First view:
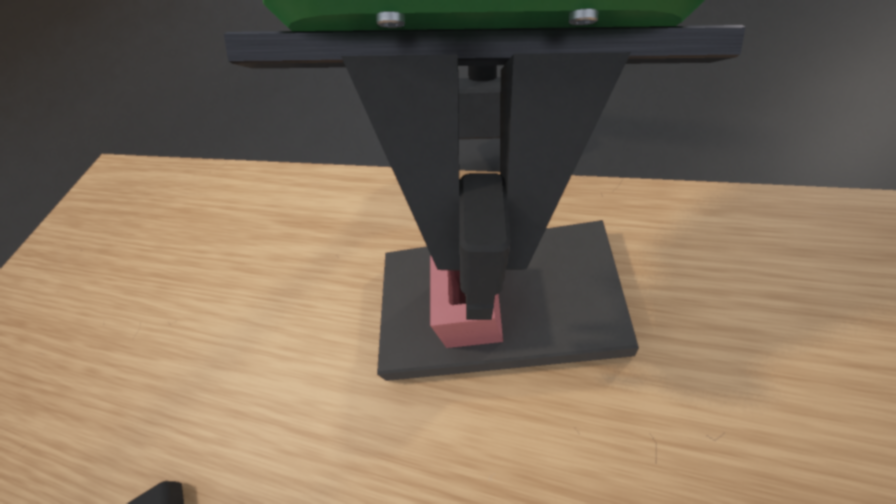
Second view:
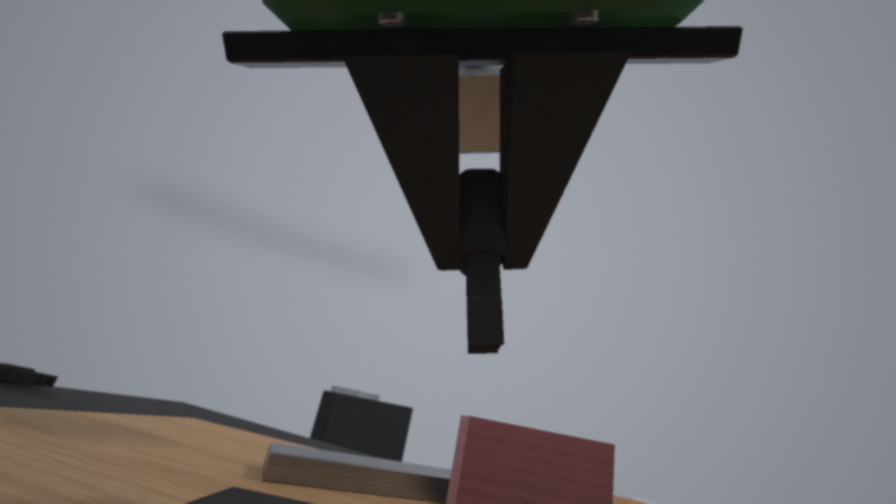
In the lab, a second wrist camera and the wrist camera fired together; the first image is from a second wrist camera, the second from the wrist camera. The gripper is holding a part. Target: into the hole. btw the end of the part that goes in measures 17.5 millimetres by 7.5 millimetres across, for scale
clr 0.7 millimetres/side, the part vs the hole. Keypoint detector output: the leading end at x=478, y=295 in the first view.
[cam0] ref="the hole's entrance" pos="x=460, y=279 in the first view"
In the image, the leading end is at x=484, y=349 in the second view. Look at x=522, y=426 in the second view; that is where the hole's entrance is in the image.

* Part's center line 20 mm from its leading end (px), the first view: x=480, y=261
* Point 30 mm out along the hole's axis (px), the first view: x=439, y=232
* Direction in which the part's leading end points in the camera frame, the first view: [0.01, 0.54, 0.84]
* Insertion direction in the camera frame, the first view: [0.21, 0.52, 0.83]
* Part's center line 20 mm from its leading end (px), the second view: x=481, y=267
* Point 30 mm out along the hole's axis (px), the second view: x=540, y=275
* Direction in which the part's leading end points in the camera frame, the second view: [0.02, 0.93, -0.37]
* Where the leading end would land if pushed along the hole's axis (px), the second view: x=473, y=417
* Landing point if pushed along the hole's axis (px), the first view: x=485, y=314
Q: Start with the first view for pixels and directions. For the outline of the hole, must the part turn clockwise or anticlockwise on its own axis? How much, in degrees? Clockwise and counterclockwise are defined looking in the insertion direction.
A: 2 degrees anticlockwise
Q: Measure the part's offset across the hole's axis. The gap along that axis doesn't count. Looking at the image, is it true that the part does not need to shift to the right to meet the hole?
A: Yes
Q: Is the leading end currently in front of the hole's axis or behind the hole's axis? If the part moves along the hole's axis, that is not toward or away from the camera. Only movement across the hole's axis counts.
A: In front
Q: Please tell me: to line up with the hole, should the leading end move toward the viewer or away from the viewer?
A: Away
